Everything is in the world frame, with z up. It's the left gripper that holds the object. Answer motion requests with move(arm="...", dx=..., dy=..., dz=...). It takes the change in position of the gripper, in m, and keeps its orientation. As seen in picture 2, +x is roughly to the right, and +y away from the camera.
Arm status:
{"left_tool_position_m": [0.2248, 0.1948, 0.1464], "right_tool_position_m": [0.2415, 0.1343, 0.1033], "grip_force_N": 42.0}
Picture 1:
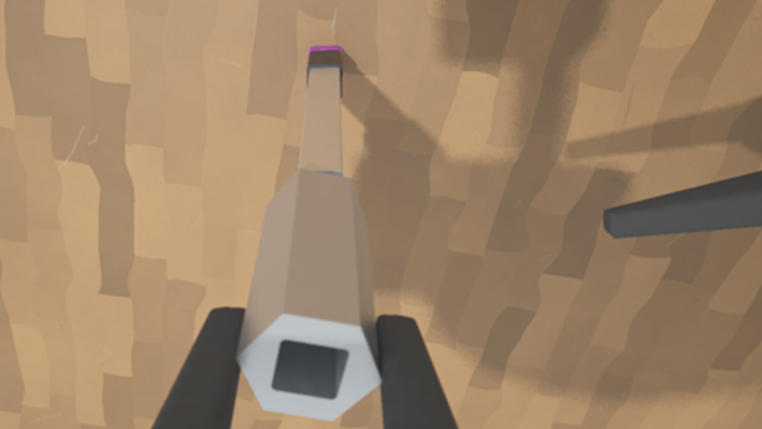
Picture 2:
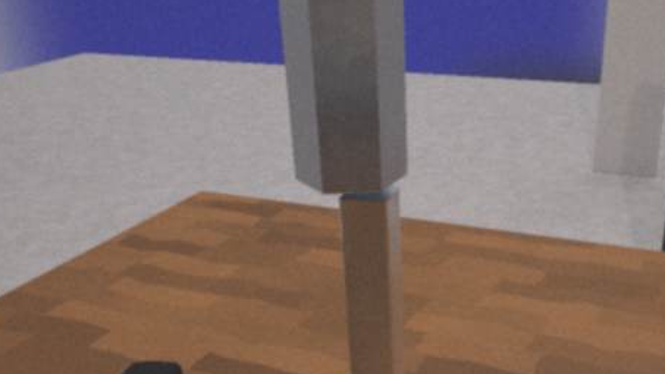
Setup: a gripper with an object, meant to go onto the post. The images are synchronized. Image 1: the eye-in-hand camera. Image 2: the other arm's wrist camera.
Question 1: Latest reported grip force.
42.0 N
